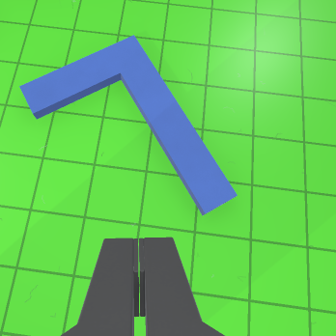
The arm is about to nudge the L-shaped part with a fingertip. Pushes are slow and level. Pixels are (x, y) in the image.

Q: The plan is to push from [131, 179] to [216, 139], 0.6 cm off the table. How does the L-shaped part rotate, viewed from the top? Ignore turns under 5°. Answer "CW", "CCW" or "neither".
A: CCW
